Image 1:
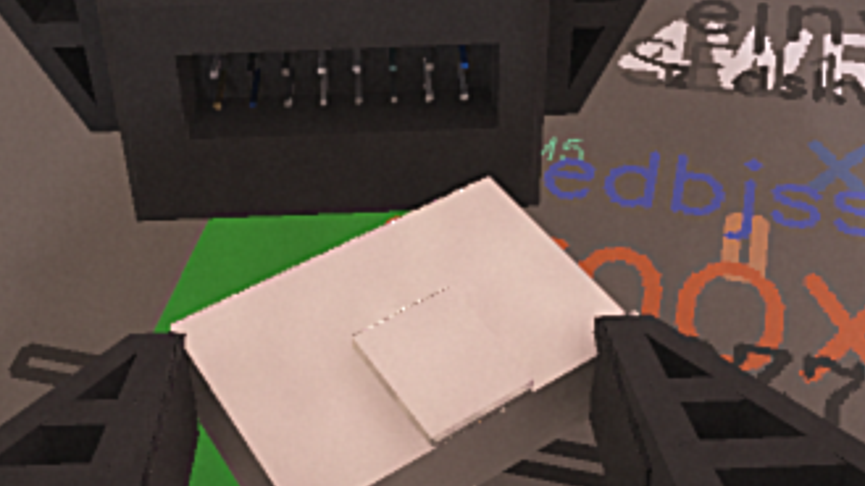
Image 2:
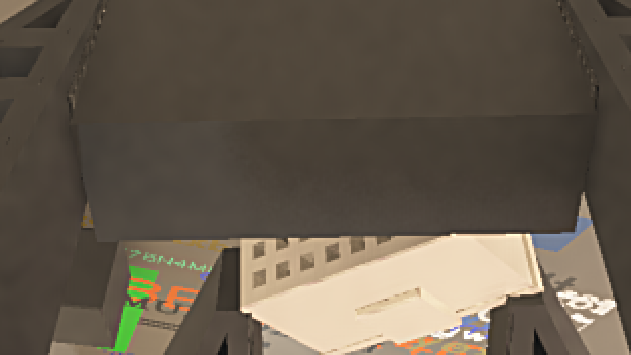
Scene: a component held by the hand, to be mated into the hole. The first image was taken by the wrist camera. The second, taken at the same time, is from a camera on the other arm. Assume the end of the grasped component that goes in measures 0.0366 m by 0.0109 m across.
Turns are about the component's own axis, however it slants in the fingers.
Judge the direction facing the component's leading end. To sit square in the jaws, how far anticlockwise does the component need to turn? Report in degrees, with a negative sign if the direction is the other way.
-3.6
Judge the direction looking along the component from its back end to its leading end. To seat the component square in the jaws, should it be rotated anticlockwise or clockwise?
Anticlockwise
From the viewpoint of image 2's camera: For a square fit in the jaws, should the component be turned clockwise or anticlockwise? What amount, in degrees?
Clockwise, 3.6°
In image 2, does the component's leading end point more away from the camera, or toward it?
Toward
